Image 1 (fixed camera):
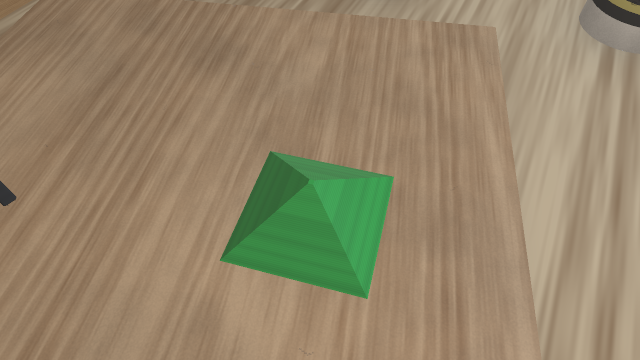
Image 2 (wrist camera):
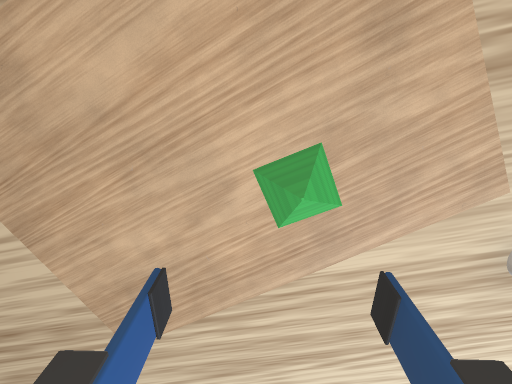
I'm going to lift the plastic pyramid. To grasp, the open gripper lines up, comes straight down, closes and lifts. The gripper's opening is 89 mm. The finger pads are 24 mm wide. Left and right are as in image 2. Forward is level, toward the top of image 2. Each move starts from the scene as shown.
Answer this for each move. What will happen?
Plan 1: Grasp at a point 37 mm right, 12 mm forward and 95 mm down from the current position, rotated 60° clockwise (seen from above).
It slips out of the fingers as they lift.
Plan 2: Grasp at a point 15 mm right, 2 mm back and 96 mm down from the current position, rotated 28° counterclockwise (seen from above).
It slips out of the fingers as they lift.
